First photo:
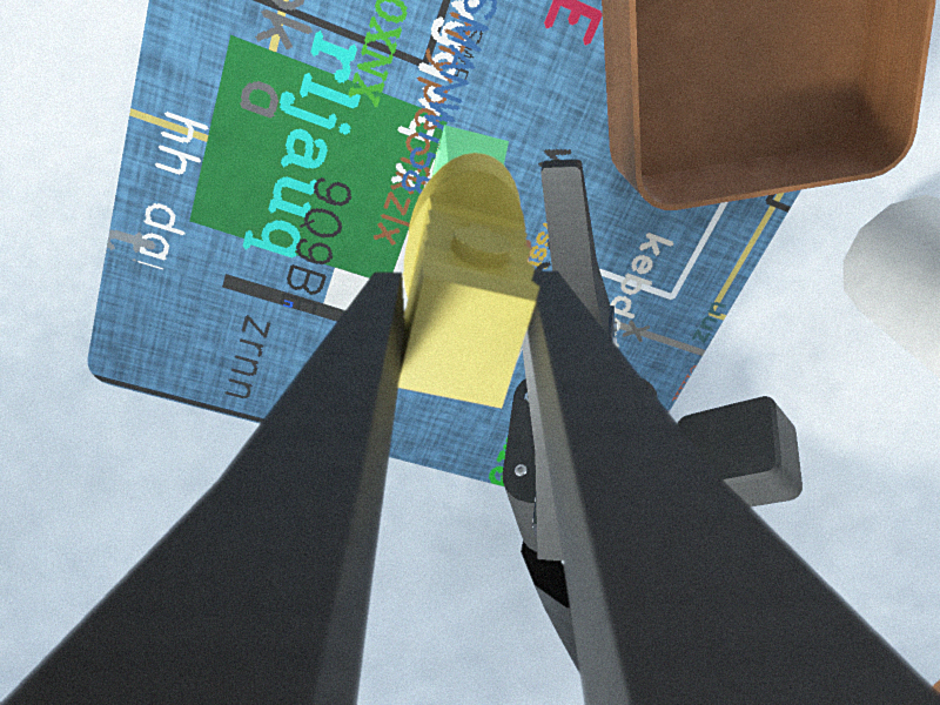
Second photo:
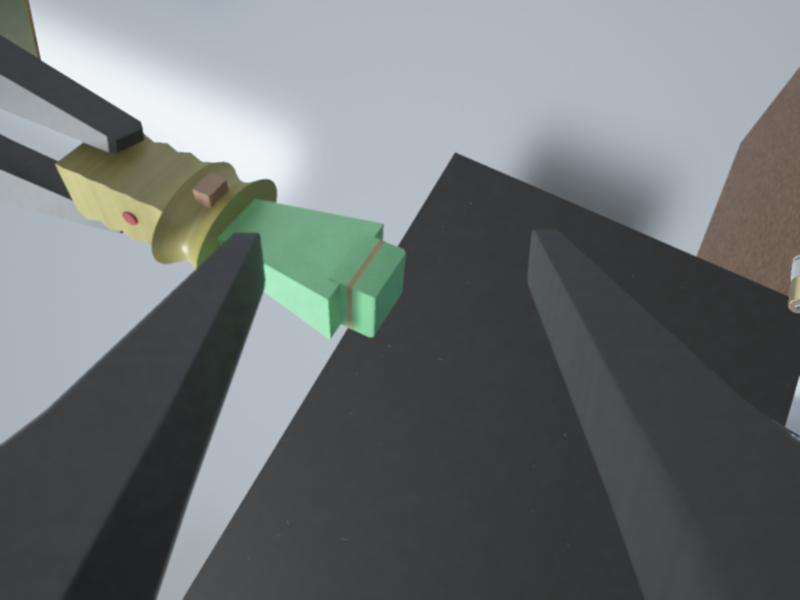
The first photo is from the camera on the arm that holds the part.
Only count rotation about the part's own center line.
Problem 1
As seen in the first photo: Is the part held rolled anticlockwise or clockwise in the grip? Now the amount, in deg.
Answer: Clockwise, 14°

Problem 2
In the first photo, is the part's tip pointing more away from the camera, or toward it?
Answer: Away
